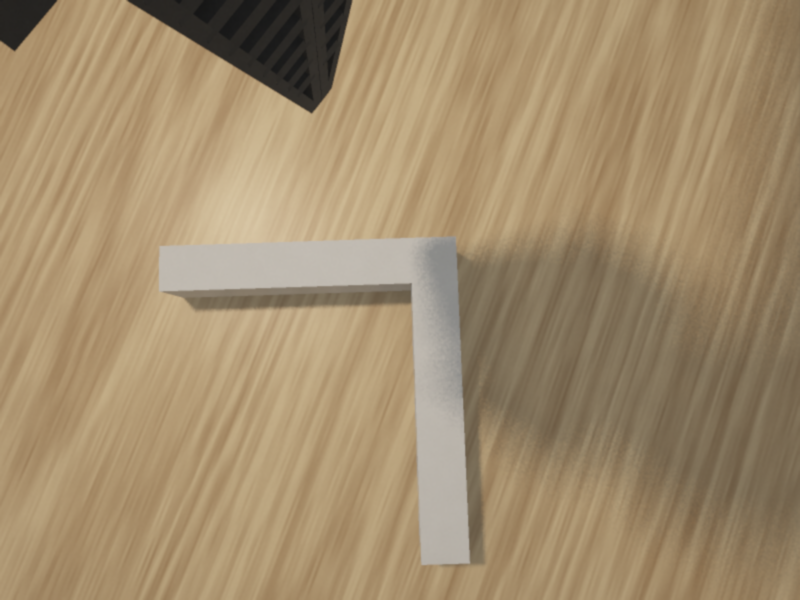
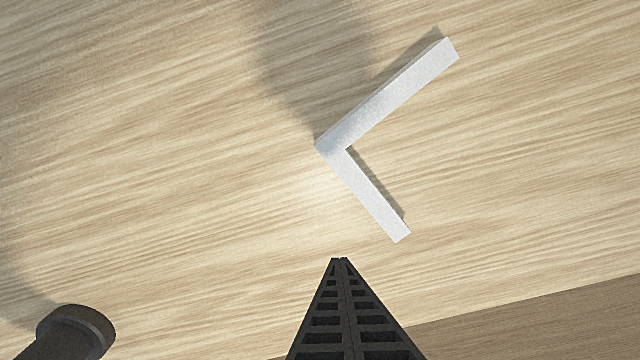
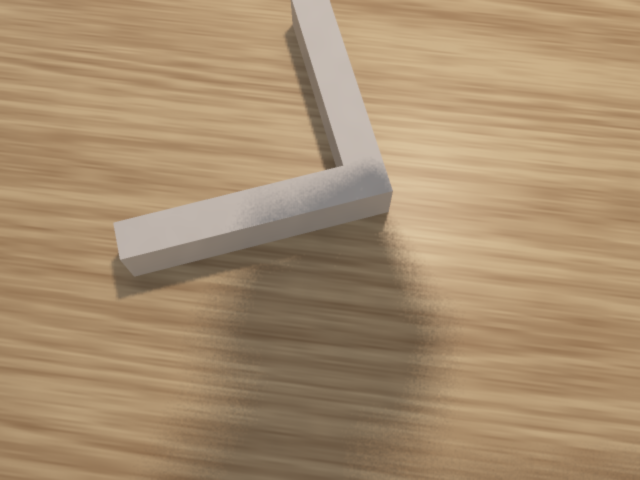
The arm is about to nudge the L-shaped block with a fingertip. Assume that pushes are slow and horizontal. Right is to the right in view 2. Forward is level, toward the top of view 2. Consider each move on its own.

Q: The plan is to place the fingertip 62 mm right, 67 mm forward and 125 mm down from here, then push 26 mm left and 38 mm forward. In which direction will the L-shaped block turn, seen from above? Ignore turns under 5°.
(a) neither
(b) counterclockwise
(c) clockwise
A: b

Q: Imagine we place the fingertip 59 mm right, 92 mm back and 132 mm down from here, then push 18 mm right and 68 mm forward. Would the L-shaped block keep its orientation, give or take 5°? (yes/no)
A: no

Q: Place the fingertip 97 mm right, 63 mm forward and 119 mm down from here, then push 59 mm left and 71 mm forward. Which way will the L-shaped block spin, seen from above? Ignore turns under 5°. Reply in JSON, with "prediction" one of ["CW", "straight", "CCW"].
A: {"prediction": "CCW"}

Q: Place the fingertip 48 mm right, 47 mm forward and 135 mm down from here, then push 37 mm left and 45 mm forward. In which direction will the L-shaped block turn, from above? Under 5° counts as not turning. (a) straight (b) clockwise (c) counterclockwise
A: a

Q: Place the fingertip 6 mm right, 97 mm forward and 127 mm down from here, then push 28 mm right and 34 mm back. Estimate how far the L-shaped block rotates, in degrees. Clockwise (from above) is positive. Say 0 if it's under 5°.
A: 0

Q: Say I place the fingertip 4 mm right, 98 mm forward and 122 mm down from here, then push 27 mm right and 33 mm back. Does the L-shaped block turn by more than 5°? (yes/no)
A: no

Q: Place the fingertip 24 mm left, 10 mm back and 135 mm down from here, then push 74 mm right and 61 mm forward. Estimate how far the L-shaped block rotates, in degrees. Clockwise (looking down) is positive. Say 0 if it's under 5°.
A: 0

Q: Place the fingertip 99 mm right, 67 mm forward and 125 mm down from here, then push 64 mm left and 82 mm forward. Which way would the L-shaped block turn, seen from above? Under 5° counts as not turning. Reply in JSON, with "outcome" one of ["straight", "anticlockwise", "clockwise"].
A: {"outcome": "anticlockwise"}

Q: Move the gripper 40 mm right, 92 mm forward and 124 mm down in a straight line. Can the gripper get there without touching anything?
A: No

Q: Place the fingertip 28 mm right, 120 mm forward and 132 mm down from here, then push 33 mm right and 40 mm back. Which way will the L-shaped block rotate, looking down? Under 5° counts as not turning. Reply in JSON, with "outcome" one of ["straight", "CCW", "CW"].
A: {"outcome": "CW"}
